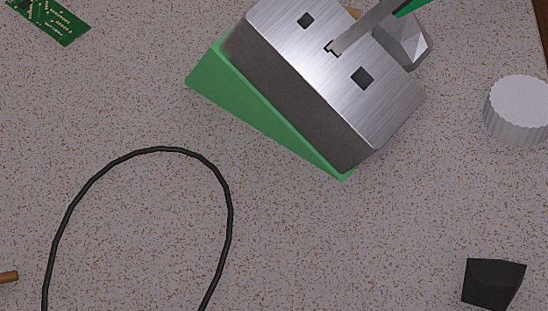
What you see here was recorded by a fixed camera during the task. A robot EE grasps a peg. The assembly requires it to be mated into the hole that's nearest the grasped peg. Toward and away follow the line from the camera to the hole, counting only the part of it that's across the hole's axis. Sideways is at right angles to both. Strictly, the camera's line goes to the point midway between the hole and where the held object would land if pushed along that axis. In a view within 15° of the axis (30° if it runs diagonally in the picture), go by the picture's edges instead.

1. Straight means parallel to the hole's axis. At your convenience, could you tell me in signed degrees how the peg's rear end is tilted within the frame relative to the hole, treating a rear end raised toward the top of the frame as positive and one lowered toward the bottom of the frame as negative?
-2°
